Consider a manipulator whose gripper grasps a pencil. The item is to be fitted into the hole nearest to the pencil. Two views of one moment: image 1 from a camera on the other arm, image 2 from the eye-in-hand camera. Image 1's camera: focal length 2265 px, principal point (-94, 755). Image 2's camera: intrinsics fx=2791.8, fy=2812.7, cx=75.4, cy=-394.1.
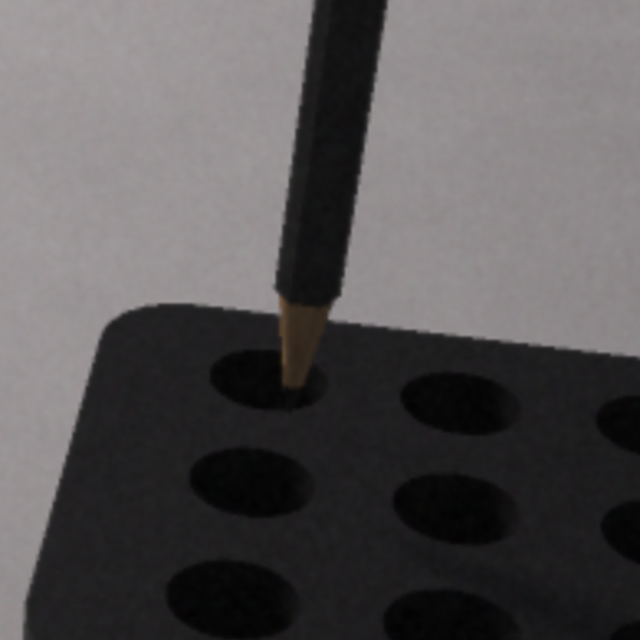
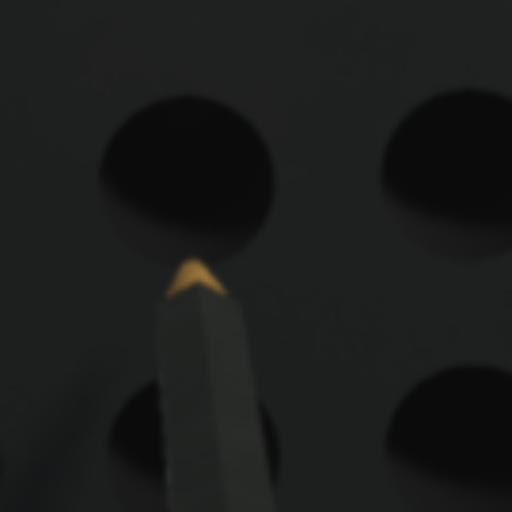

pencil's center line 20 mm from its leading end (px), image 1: (313, 251)

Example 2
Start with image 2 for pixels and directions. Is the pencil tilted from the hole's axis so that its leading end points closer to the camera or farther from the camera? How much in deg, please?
0°

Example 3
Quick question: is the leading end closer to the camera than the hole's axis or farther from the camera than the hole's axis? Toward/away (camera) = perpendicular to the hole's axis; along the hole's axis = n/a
farther

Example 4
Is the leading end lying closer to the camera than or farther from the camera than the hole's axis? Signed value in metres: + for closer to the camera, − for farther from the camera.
-0.0030
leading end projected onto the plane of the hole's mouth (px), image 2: (185, 218)
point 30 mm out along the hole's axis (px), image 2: (202, 309)
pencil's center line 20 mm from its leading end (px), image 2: (201, 350)
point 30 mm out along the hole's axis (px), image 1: (284, 248)
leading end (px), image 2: (190, 258)
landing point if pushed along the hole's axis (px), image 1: (278, 486)
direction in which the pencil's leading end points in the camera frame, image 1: [-0.02, 0.76, 0.65]
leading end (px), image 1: (289, 411)
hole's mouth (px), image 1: (252, 481)
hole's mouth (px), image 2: (186, 182)
